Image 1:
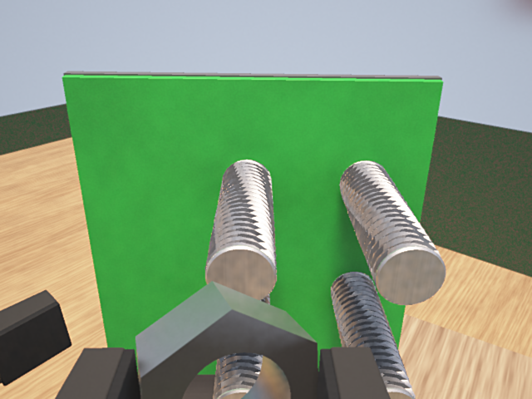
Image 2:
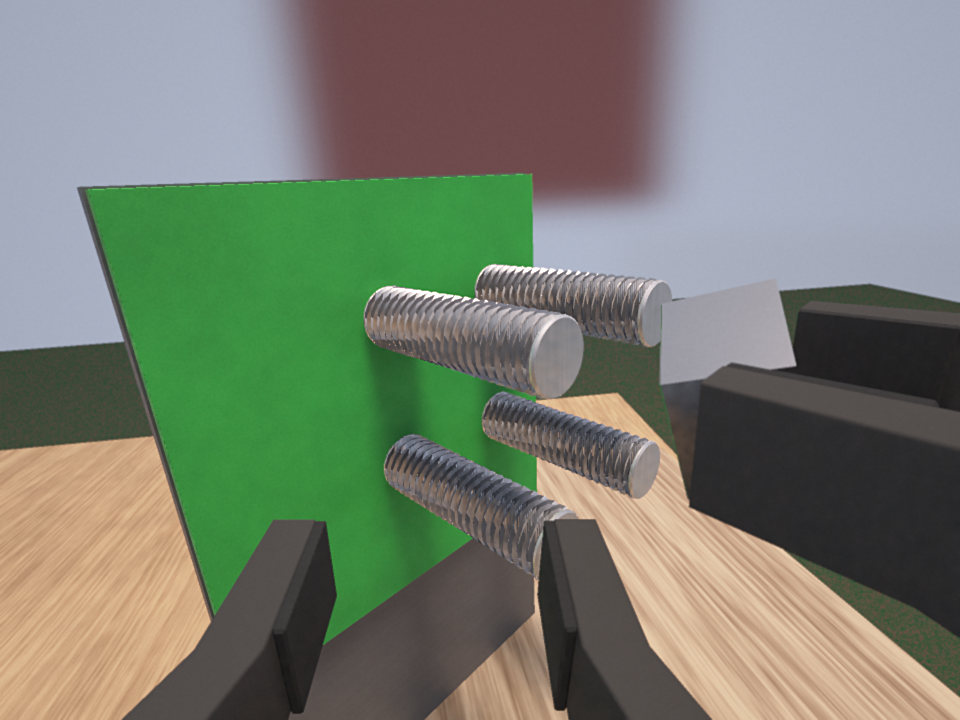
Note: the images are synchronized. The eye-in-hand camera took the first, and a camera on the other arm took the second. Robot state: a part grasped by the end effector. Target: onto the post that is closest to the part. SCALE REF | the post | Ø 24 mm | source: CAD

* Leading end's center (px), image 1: (216, 364)
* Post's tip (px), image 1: (240, 277)
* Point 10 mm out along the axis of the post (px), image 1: (239, 296)
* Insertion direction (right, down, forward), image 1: [-0.02, -0.42, 0.91]
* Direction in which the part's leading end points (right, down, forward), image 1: [-0.32, -0.12, 0.94]
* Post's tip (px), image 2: (560, 358)
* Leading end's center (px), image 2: (684, 405)
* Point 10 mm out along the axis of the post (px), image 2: (592, 365)
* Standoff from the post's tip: 36 mm
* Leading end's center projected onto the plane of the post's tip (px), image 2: (549, 369)
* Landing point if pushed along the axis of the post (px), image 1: (225, 282)
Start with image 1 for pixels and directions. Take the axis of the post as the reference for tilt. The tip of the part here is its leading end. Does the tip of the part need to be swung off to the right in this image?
Yes.
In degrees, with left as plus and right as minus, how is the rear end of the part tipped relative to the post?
-15.9°
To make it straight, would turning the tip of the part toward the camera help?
Yes
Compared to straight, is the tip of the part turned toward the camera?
No
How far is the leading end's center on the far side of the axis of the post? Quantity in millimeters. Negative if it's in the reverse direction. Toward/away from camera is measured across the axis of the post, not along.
2
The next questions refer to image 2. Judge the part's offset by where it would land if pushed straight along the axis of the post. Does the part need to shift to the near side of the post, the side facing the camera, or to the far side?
far
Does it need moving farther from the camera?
Yes.
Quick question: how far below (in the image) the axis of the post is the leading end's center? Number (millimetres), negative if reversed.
4
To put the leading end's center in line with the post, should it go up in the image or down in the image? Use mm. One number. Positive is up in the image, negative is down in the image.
4
